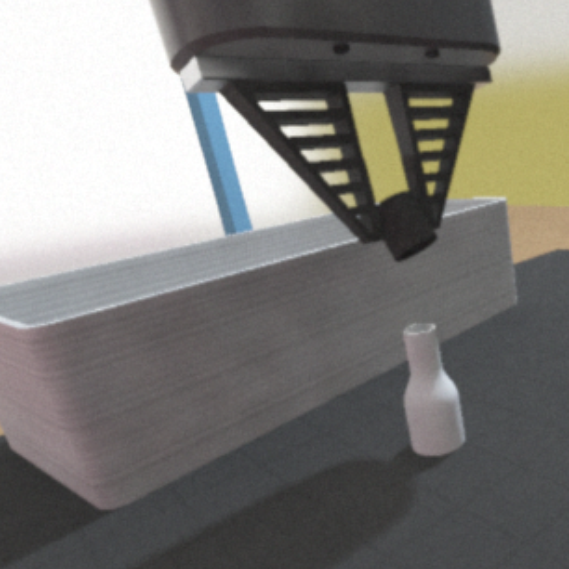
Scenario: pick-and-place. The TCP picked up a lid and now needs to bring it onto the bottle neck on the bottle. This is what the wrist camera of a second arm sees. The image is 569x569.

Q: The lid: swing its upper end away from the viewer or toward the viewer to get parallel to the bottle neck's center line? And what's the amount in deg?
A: 22° toward

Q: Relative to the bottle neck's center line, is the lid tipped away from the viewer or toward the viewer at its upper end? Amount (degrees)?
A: 22° away

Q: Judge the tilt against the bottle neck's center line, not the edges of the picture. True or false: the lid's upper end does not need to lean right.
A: false

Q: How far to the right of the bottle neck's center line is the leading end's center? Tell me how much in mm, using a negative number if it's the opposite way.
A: 3.9

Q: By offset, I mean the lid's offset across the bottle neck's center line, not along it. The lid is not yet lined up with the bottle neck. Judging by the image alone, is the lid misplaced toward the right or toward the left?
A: Toward the right

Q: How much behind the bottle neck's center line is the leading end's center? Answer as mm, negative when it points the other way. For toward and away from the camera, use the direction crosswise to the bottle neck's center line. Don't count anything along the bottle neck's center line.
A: 1.9

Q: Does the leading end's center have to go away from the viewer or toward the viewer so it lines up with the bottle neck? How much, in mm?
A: 1.9 mm toward

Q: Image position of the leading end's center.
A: (417, 249)

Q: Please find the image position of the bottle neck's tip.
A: (419, 328)

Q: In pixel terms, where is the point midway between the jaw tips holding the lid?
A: (403, 236)

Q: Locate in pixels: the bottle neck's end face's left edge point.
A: (403, 330)

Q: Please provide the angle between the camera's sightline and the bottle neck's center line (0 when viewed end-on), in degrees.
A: 72

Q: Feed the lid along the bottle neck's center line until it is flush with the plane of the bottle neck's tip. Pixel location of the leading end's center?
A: (429, 325)
